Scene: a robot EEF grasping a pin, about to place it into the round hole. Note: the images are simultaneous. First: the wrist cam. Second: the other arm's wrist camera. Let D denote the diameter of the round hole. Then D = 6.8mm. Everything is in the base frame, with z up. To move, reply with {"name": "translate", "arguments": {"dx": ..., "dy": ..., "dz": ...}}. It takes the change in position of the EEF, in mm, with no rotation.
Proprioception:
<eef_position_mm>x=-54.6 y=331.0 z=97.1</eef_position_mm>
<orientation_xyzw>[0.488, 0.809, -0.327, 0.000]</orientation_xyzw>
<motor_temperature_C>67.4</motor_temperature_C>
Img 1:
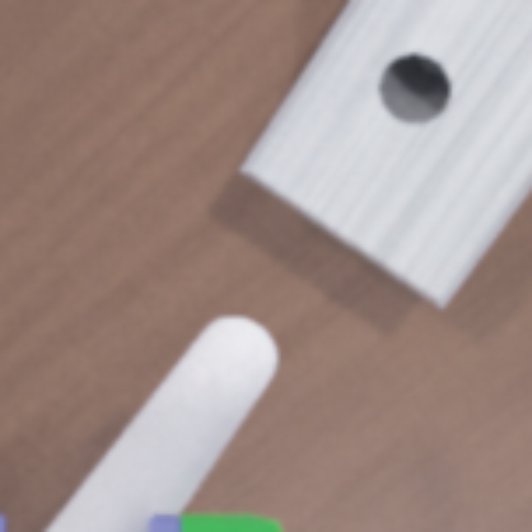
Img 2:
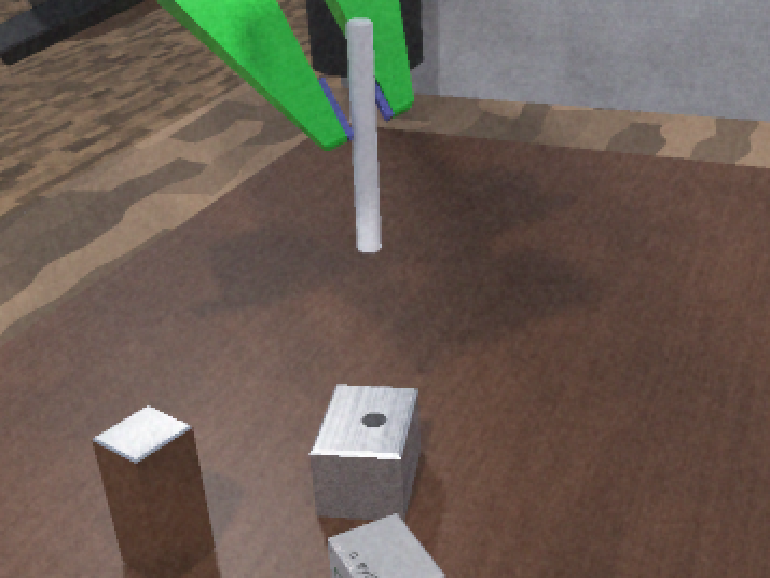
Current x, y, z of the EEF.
x=-54.6 y=331.0 z=97.1
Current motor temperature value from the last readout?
67.4 C
